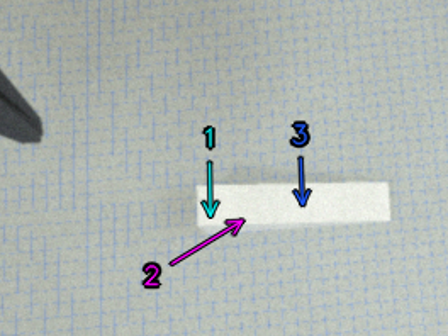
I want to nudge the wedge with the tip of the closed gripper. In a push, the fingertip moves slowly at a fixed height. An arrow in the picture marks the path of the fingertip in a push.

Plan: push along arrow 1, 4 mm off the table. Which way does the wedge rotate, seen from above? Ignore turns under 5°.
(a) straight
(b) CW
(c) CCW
c
